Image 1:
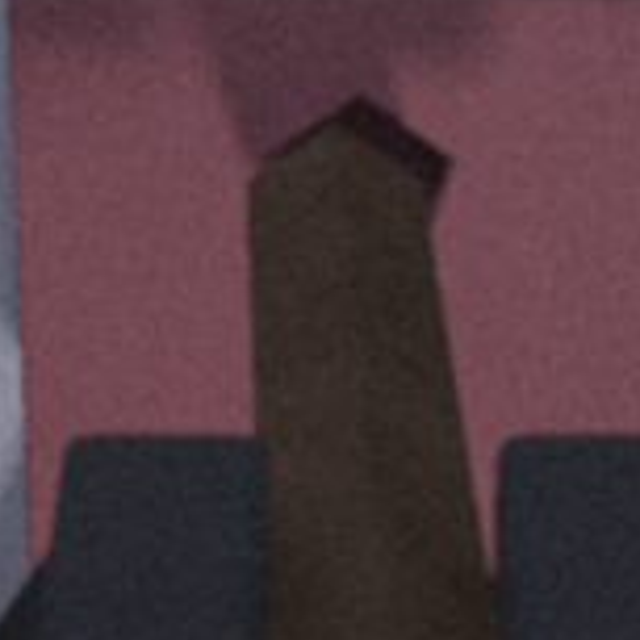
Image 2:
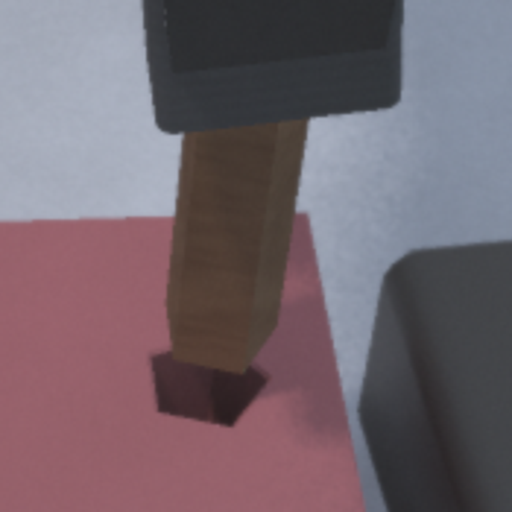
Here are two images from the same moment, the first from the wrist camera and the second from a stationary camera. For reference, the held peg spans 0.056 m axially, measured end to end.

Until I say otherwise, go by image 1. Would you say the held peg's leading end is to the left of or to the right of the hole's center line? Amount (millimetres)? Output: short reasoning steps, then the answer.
Leading end at (333, 208), hole at (360, 187)
Gap along the axis ≈ 4.8 mm
Pushed straight in, it lands at (338, 174)
Its miss has a component of 23.5 px left
Scale that way ≈ 18.65 px/mm
Offset = 23.5 / 18.65 = 1.3 mm
So: 1.3 mm left

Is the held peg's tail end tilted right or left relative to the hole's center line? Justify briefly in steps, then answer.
Leading end at (333, 208)
30 mm back along its center line: (361, 484)
If it were straight, that would be at (298, 472)
The difference has a component of 64.5 px right
At about 23.3 px/mm, that's 64.5 / 23.3 = 2.8 mm
Its tail end leans asin(2.8 / 30) = 5° that way, so its leading end points left
So: right

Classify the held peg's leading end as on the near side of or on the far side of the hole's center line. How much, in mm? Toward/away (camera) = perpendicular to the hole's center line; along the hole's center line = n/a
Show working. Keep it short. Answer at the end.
Image 1: leading end at (333, 208), hole at (360, 187)
Image 2: leading end at (217, 328), hole at (205, 379)
Let g be the gap along the axis, d the offset away from image 1's camera, and s the offset to the right in image 1
s ≈ -1.3 mm
In image 1 it looks 1.2 mm out along the axis: 0.37 g + 0.93 d + 0.01 s = 1.2
In image 2 it looks 4.1 mm out along the axis: 0.66 g - 0.07 d - 0.75 s = 4.1
Solving: g = 4.7 mm, d = -0.6 mm
So: 0.6 mm to the near side
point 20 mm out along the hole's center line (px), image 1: (342, 343)
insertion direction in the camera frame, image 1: [0.04, -0.35, 0.94]
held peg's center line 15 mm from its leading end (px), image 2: (232, 209)
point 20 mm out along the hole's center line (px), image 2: (227, 205)
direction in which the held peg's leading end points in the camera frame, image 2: [-0.03, 0.56, 0.83]
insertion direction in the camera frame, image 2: [-0.04, 0.63, 0.77]
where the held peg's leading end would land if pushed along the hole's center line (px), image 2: (212, 368)

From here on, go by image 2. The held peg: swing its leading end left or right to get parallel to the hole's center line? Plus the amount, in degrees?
0 degrees
